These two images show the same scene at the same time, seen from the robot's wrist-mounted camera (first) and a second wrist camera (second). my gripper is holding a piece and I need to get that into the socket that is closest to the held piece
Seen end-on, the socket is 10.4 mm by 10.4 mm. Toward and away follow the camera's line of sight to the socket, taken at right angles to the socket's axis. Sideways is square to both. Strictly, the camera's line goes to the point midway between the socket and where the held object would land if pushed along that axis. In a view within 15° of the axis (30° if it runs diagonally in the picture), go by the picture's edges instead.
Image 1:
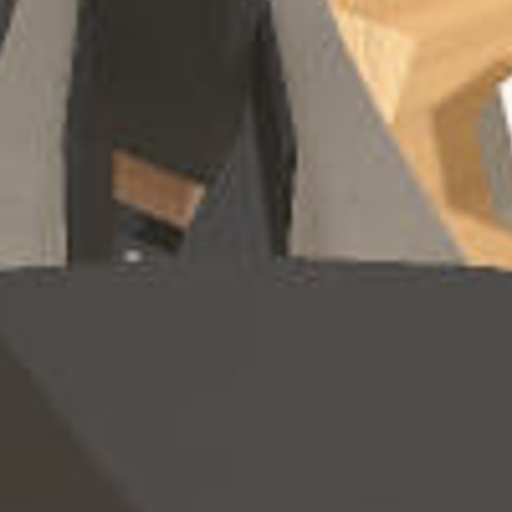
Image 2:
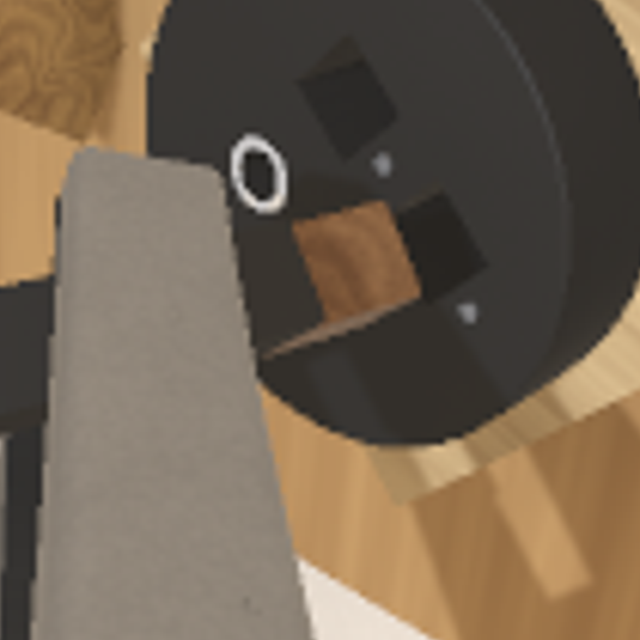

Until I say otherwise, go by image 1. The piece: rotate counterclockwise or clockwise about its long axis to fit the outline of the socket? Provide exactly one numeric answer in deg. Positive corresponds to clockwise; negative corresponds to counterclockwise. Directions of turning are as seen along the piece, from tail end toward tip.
-4
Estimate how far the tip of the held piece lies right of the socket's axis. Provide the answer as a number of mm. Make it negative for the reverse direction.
1.4
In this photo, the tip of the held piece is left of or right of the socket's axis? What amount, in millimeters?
1.4 mm right
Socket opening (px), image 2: (431,243)
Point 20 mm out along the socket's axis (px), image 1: (158,157)
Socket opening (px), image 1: (154,207)
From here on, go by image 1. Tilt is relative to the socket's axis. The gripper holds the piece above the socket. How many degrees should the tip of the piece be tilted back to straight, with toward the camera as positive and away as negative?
-8°
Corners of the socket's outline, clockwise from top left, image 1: (134,160), (204,187), (176,255), (104,226)
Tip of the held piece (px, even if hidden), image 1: (167,185)
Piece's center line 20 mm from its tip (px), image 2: (209,311)
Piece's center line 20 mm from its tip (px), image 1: (170,105)
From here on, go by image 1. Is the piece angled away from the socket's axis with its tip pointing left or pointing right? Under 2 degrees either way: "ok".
ok
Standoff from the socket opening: 9.6 mm
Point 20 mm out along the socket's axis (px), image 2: (298,308)
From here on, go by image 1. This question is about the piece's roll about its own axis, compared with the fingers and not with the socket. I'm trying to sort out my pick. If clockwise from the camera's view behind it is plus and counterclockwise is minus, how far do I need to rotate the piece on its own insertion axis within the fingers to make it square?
-26°
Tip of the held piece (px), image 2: (376,263)
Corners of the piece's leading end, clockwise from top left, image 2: (333,236), (386,203), (421,292), (367,321)
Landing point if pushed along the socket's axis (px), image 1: (165,207)
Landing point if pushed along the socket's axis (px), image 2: (437,234)
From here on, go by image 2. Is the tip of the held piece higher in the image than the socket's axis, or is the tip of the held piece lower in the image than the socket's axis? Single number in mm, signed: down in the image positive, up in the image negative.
-0.7
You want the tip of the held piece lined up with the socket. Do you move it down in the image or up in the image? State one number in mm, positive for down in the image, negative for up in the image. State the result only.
0.7
